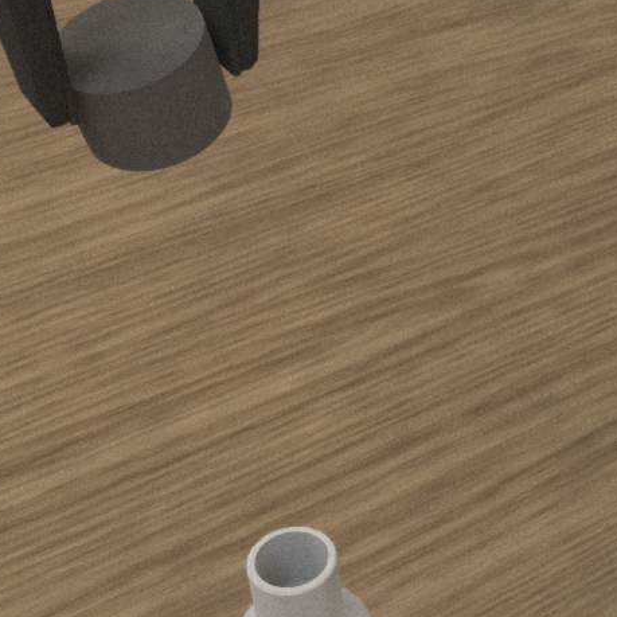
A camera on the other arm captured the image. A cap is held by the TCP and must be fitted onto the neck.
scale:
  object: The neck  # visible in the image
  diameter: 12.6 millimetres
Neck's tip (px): (291, 558)
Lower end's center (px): (160, 120)
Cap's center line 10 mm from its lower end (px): (132, 54)
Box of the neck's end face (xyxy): [246, 525, 336, 593]
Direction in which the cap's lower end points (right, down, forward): [0.12, 0.63, 0.77]
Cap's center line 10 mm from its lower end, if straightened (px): (144, 41)
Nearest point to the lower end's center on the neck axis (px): (228, 172)
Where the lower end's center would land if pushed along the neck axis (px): (233, 496)
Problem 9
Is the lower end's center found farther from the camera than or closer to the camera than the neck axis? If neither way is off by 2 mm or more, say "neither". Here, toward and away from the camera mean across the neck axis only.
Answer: Farther
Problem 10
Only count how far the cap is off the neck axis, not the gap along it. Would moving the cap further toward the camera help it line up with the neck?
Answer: Yes
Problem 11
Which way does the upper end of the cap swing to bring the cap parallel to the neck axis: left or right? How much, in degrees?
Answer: Right, 9°
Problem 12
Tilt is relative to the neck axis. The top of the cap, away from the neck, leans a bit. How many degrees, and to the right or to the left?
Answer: 9° to the left
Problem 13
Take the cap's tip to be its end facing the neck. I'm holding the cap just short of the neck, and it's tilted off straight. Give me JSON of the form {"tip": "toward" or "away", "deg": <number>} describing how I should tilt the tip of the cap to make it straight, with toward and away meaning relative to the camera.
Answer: {"tip": "toward", "deg": 12}
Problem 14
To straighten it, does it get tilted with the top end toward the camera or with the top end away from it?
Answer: Top away
